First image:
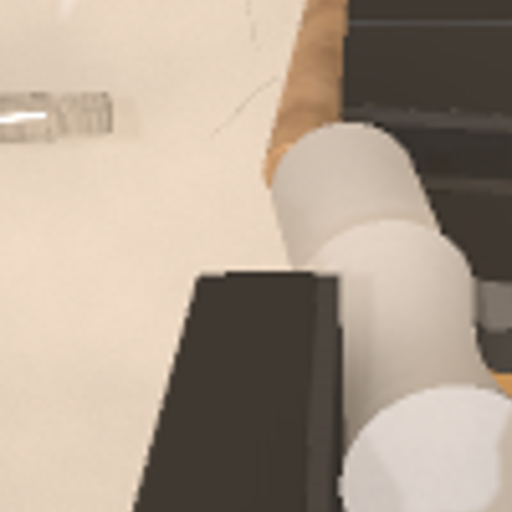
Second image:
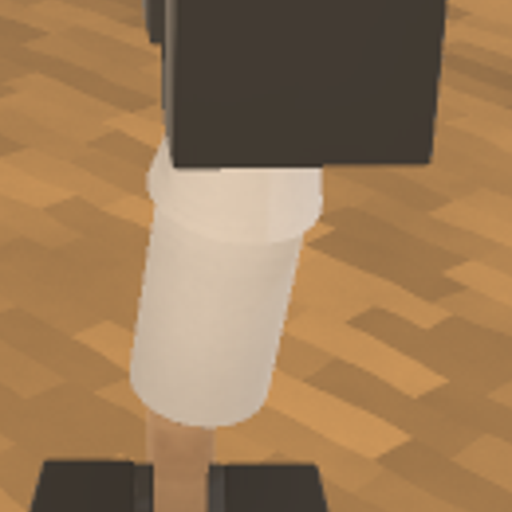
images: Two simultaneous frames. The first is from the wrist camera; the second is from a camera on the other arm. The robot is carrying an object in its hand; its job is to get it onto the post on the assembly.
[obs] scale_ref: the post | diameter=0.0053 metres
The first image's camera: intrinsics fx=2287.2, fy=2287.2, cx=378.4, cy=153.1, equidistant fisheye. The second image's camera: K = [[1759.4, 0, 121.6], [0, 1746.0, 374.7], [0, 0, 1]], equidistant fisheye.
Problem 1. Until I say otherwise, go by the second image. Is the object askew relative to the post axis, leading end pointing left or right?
Left
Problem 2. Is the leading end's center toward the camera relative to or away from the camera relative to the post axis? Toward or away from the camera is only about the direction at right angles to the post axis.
Toward
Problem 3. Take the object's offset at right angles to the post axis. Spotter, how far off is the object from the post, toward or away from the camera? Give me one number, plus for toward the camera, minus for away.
+4 mm
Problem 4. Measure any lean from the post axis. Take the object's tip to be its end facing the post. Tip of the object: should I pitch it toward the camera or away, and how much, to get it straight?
Toward, 14°
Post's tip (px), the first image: (296, 176)
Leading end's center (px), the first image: (343, 187)
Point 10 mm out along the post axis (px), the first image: (279, 249)
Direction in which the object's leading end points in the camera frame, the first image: [-0.16, -0.41, 0.90]
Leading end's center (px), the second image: (198, 381)
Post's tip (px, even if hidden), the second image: (182, 391)
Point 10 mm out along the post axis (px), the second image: (184, 276)
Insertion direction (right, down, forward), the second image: [0.00, 0.89, 0.46]
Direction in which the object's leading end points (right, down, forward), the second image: [-0.11, 0.74, 0.66]
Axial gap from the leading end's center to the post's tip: 3 mm
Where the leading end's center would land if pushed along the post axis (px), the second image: (197, 414)
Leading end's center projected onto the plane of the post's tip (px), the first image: (346, 167)
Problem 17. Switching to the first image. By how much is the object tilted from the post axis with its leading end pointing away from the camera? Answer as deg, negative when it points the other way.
9
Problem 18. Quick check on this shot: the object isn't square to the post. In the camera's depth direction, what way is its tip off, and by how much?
Away from the camera, 9°
